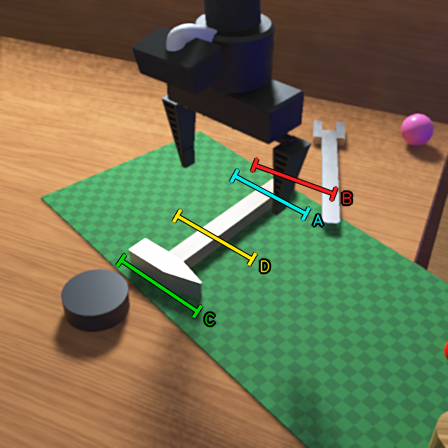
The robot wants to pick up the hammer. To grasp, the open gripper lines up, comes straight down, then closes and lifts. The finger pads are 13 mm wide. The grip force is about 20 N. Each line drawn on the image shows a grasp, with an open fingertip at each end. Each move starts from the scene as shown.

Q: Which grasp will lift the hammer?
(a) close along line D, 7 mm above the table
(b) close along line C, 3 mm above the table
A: (a)
